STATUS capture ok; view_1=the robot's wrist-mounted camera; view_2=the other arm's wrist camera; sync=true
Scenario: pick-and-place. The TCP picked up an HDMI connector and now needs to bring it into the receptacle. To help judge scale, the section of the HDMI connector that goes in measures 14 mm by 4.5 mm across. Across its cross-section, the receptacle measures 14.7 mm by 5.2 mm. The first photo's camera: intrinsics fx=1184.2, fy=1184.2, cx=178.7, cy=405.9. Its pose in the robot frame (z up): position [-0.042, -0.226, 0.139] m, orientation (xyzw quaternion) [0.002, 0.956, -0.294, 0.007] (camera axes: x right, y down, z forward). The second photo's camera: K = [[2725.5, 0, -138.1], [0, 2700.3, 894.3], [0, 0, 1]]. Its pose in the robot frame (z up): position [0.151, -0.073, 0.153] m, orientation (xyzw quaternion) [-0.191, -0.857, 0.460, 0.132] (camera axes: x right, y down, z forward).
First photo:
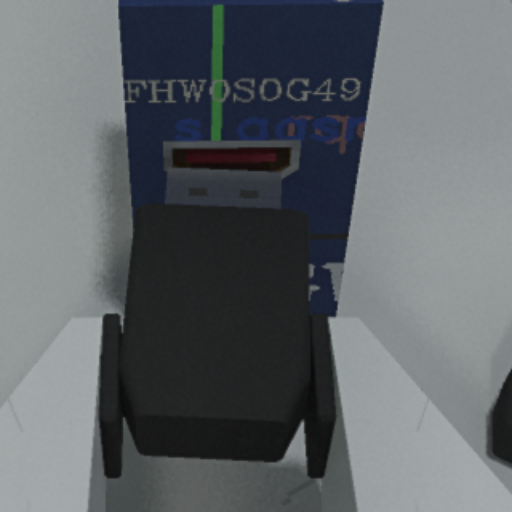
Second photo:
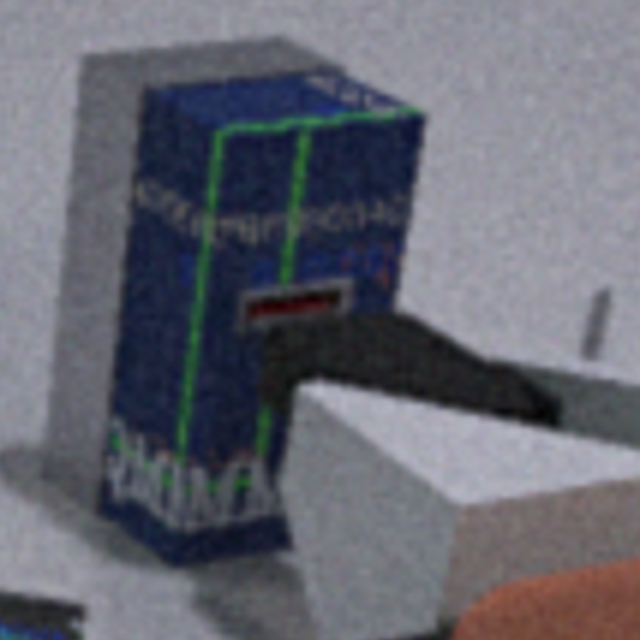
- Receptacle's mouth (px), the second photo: (292, 312)
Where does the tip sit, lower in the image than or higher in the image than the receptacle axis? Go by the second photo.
Lower
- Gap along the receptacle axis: 1.8 mm
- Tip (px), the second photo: (293, 329)
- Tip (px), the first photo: (224, 181)
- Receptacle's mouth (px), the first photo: (231, 162)
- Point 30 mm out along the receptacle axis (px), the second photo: (439, 401)
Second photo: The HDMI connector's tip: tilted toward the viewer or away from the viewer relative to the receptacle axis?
Away
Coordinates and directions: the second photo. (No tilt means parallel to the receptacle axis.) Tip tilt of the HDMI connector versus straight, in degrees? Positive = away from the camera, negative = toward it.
+3°
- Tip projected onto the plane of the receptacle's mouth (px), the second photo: (285, 324)
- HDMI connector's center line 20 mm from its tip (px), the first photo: (217, 304)
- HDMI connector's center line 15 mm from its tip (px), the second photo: (358, 372)
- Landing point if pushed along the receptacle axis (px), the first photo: (223, 171)
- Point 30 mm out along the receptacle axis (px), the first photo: (238, 355)
